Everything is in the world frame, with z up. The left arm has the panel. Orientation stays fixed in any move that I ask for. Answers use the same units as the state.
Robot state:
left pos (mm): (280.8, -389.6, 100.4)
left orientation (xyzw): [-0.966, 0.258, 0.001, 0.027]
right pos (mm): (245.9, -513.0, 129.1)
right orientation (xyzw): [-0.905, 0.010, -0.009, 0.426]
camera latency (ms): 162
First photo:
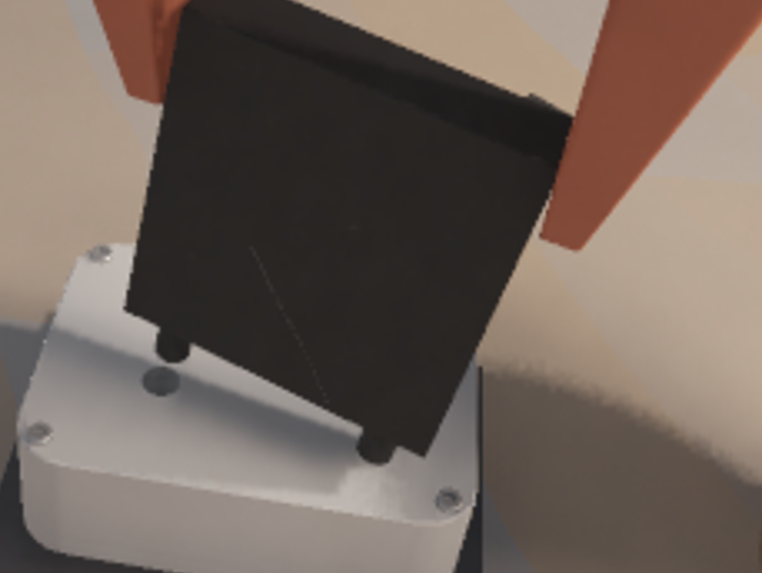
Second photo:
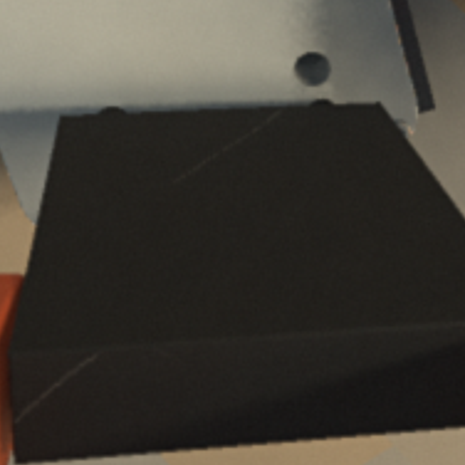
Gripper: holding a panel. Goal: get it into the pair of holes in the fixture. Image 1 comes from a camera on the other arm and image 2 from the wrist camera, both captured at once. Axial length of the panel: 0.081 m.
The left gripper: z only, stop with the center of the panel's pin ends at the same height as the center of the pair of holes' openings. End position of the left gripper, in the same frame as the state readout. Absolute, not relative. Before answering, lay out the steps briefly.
Now at (280.8, -389.6, 100.4)
Move by (0.0, 0.0, -3.3)
x: 280.8 + 0.0 = 280.8
y: -389.6 + 0.0 = -389.6
z: 100.4 - 3.3 = 97.1
Final answer: (280.8, -389.6, 97.1)
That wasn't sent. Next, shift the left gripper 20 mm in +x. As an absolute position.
(300.8, -389.6, 100.4)
